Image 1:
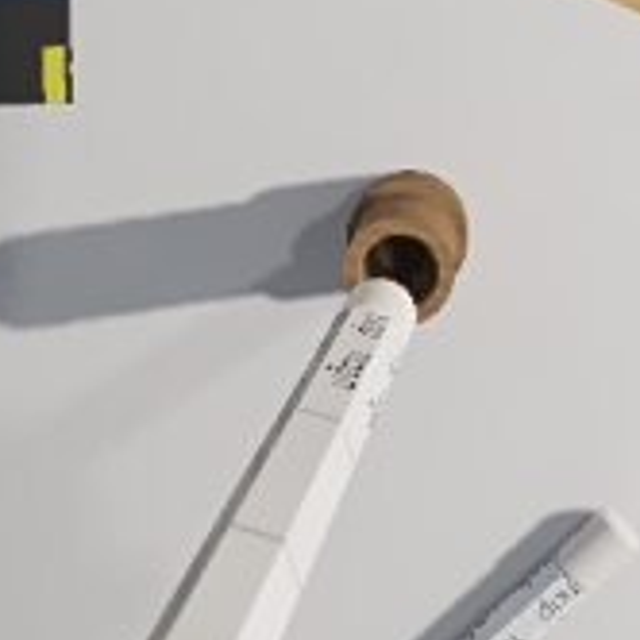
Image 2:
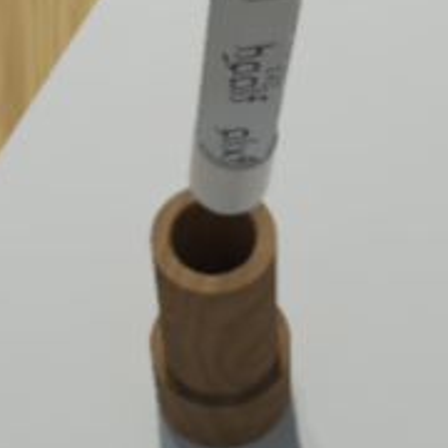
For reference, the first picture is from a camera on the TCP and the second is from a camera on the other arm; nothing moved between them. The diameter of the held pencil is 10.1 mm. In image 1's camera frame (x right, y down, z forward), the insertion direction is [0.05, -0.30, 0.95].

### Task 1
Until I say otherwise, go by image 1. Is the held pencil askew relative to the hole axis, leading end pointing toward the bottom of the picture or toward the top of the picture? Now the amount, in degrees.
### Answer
5.6° up
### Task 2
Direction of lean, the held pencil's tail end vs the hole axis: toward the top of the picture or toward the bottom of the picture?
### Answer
Down
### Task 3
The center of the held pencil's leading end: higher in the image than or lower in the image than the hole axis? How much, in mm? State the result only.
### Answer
2.5 mm lower
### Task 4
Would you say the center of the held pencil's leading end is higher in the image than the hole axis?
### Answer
No
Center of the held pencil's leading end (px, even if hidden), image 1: [380, 312]
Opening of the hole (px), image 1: [398, 272]
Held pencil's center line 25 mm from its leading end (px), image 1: [349, 372]
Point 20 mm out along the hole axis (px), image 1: [392, 298]
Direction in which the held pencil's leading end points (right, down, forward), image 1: [0.14, -0.39, 0.91]
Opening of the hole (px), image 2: [213, 236]
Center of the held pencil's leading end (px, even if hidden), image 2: [228, 180]
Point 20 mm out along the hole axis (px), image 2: [208, 155]
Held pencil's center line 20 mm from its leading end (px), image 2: [240, 103]
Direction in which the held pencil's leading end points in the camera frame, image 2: [-0.07, 0.43, 0.90]
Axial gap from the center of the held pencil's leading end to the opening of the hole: 17.2 mm
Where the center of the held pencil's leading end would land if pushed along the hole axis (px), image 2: [231, 248]
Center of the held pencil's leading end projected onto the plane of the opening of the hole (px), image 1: [387, 288]
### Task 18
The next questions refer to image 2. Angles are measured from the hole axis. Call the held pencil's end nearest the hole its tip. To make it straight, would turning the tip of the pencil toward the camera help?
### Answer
Yes
